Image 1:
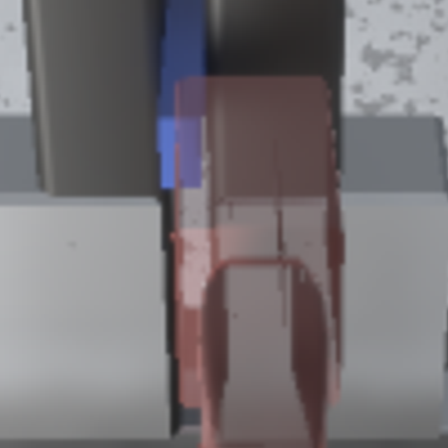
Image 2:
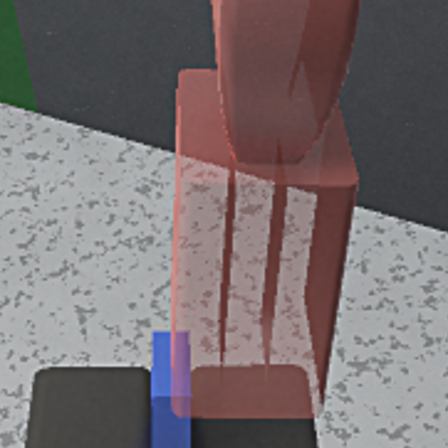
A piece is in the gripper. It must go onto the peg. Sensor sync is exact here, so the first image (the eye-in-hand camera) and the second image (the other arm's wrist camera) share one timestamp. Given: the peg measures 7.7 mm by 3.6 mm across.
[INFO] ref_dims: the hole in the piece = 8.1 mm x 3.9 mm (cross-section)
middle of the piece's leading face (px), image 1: [253, 161]
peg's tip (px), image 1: [180, 153]
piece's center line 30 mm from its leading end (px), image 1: [261, 362]
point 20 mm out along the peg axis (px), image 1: [171, 304]
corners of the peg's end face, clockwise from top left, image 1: [158, 118], [199, 118], [201, 187], [161, 187]
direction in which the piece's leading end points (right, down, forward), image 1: [-0.05, -0.57, 0.82]
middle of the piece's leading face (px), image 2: [241, 351]
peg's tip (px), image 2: [171, 363]
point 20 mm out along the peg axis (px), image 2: [169, 203]
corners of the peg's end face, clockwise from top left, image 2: [151, 331], [189, 330], [191, 396], [151, 396]
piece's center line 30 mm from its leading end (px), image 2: [267, 58]
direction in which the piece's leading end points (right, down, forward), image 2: [-0.04, 0.81, 0.59]
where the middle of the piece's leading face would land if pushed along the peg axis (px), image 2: [241, 360]
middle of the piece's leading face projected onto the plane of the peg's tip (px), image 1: [253, 152]

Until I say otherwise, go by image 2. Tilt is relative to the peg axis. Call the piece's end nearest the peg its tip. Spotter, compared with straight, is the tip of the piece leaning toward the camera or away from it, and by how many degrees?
Toward the camera, 7°

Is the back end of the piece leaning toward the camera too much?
No

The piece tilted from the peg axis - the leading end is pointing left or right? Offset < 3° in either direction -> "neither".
neither

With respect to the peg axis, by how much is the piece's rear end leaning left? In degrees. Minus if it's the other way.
-1

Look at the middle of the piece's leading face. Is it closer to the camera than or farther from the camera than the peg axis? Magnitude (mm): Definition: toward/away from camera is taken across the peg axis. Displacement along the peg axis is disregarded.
farther, 1 mm

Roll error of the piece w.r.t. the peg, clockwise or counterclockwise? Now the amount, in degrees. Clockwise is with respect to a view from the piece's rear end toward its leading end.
0°

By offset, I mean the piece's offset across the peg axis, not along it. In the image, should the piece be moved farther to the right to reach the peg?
No

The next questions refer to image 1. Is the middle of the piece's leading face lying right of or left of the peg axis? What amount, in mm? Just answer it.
right, 6 mm
